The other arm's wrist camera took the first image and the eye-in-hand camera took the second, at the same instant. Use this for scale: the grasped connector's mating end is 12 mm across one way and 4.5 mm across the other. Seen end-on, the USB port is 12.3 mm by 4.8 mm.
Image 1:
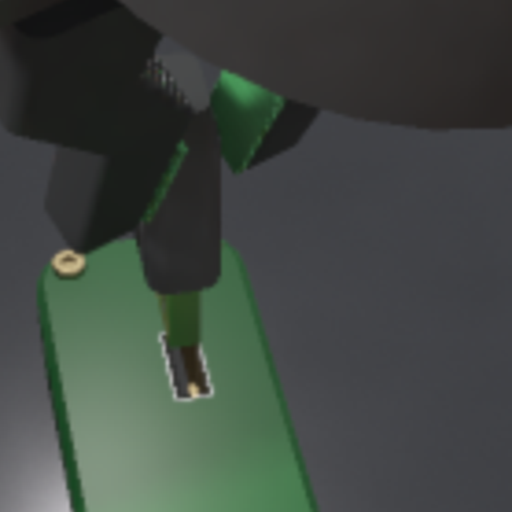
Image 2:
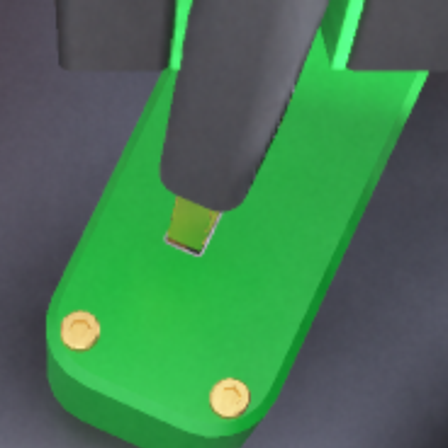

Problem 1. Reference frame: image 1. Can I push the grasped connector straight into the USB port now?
No. Move the grasped connector 1.0 mm to the right and 3.0 mm toward the viewer. Then slide it straight in.
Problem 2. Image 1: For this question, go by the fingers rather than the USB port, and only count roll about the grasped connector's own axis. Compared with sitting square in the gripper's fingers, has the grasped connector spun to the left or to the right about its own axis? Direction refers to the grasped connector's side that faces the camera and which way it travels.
Left
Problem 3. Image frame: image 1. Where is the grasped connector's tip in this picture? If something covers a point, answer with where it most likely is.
(177, 315)
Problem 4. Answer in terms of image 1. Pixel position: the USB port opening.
(185, 364)
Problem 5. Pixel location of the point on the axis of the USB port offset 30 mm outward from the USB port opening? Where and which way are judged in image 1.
(182, 210)
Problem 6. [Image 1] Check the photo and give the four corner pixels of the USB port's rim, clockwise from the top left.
(161, 334), (194, 329), (211, 394), (177, 399)
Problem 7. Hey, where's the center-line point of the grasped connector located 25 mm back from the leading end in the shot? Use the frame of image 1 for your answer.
(175, 183)
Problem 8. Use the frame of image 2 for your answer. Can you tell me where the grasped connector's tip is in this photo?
(203, 201)
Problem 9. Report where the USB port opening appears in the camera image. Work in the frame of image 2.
(202, 206)
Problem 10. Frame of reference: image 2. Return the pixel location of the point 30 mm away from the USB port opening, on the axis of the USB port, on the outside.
(250, 47)
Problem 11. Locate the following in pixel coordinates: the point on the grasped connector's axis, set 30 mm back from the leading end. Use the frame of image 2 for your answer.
(255, 26)
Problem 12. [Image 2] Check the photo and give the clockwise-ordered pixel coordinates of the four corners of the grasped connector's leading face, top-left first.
(207, 151), (241, 166), (200, 252), (166, 237)
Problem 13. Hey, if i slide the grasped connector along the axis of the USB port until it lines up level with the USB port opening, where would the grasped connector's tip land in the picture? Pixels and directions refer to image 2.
(195, 229)
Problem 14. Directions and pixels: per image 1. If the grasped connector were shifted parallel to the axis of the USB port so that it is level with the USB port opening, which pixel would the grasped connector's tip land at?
(178, 348)
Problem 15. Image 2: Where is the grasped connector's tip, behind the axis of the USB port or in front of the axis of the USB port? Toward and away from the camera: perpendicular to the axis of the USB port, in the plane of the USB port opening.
In front
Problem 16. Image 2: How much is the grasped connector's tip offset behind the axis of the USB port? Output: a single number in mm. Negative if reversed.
-3.2
